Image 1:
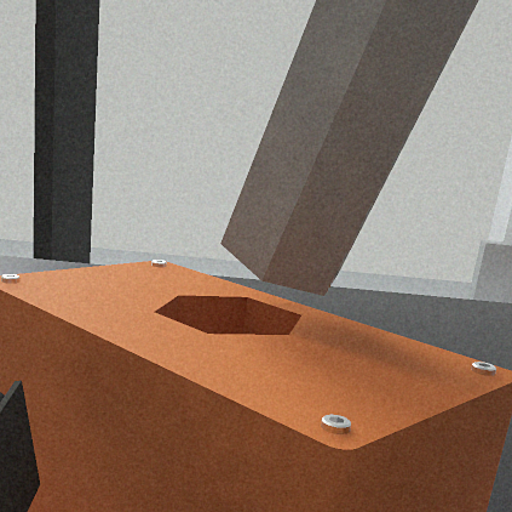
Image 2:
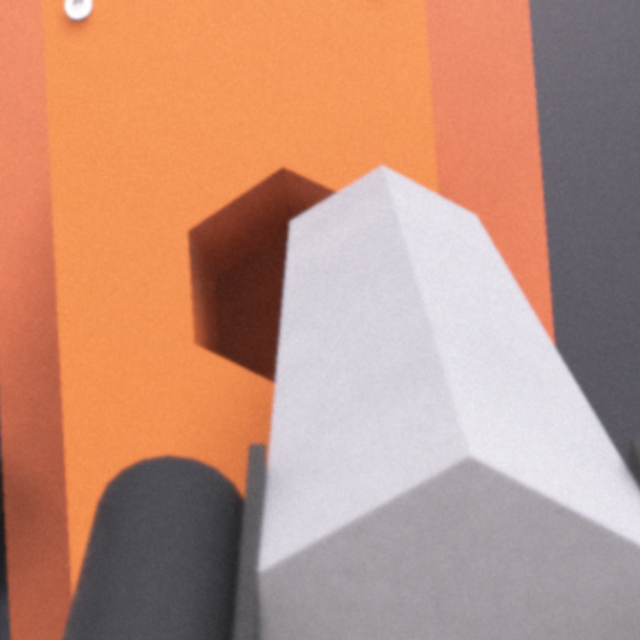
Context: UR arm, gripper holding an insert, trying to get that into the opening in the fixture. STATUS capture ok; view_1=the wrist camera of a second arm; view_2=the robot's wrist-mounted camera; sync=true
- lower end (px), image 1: (280, 259)
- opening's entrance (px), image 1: (229, 313)
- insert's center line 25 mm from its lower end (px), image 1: (330, 149)
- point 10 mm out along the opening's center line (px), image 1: (234, 266)
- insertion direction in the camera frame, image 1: [-0.08, 0.94, 0.34]
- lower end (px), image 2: (382, 270)
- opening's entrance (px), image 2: (289, 279)
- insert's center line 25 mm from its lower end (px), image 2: (391, 312)
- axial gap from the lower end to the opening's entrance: 10.9 mm
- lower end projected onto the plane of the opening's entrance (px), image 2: (381, 283)
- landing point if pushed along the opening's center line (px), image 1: (274, 308)

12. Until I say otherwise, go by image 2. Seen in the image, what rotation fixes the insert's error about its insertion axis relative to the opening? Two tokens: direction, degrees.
anticlockwise 3

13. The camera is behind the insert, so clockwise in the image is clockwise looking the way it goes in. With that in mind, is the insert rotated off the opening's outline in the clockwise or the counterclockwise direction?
It's rotated off in the clockwise direction.

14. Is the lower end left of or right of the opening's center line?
right

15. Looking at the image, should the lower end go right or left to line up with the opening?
left

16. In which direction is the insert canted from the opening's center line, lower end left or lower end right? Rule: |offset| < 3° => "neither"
neither

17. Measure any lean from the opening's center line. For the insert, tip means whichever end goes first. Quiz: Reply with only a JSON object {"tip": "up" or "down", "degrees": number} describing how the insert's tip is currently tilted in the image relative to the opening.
{"tip": "up", "degrees": 21}

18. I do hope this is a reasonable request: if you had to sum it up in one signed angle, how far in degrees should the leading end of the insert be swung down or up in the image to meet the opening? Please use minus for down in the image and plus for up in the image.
-21°

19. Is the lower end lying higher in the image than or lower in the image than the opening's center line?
lower

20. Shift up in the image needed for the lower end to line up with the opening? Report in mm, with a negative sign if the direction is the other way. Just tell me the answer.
0.7

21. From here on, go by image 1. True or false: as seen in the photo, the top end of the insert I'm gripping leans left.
False

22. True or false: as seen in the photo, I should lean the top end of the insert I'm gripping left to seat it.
True
